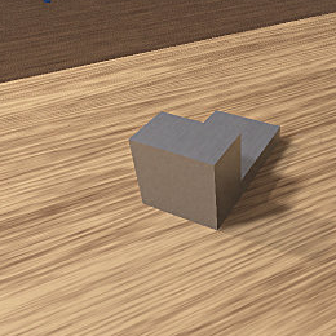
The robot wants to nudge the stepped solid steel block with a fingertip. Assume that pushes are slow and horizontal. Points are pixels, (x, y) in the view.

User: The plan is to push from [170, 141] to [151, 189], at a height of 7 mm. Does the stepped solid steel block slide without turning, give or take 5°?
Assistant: No.
